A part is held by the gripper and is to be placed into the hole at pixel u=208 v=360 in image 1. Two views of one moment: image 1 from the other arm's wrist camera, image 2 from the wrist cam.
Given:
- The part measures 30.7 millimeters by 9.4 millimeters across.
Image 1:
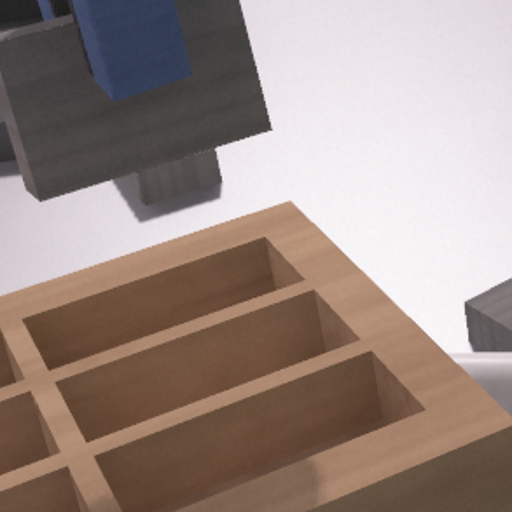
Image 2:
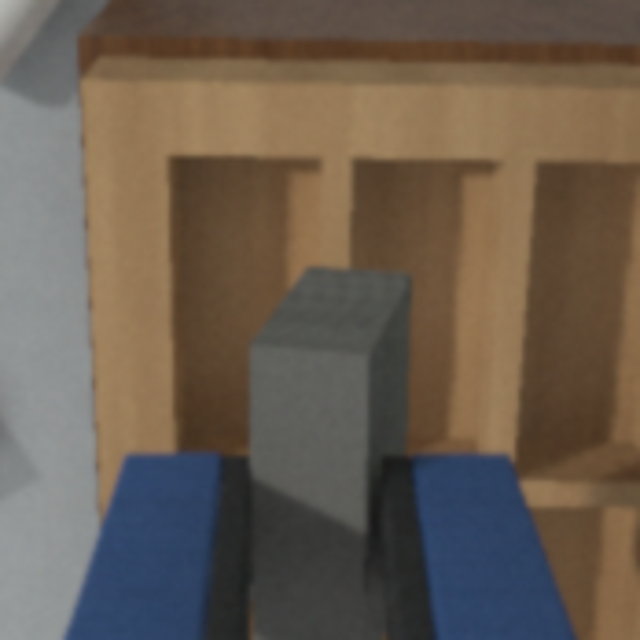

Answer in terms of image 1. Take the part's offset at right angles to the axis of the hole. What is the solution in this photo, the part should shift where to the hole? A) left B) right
B
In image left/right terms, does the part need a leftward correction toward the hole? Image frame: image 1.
No
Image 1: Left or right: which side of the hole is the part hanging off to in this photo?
left
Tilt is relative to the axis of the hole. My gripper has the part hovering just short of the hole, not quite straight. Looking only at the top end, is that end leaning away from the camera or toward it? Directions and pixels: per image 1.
Away from the camera.
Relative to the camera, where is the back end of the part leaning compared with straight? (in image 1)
Away from the camera
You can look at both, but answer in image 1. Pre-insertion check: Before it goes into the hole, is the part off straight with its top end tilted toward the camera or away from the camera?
Its top end is tilted 12° away from the camera.
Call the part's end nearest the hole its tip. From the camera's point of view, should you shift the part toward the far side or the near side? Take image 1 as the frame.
The near side
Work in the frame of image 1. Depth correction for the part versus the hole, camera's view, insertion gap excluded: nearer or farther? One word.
nearer
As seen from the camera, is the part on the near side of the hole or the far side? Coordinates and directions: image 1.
far
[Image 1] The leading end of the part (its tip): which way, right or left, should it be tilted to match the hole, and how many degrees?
Left, 2°
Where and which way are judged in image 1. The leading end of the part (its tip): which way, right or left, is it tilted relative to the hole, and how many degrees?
Right, 2°
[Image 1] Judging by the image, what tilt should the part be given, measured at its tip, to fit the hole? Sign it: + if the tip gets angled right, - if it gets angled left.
-2°
